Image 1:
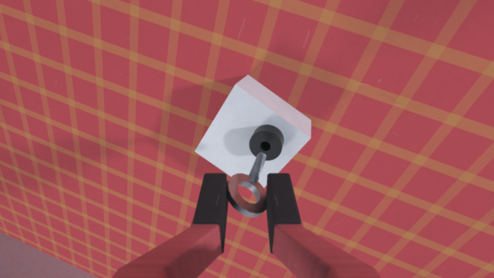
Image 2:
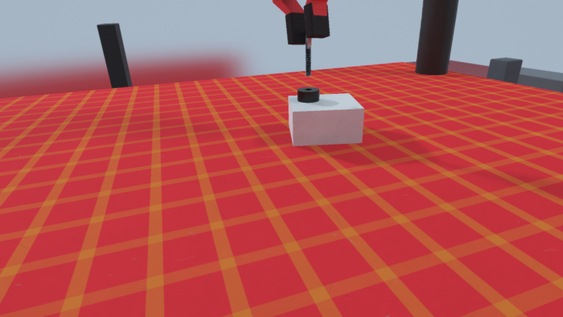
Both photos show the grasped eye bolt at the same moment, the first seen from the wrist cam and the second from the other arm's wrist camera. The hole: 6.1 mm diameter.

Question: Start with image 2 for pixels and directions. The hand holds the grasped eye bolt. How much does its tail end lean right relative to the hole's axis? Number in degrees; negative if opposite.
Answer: 0
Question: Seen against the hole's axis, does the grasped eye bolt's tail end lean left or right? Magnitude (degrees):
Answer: 0 degrees
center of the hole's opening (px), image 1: (265, 146)
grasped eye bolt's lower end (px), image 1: (261, 156)
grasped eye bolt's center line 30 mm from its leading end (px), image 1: (247, 193)
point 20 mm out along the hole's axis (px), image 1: (257, 165)
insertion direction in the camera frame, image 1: [0.25, -0.43, 0.87]
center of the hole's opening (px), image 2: (308, 89)
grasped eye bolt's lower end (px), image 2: (308, 75)
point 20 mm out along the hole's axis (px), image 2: (308, 65)
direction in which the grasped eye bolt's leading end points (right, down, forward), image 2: [0.03, 0.91, 0.40]
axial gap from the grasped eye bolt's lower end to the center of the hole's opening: 11.5 mm
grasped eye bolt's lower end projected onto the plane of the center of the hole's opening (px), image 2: (308, 89)
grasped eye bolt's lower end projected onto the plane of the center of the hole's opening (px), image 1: (265, 146)
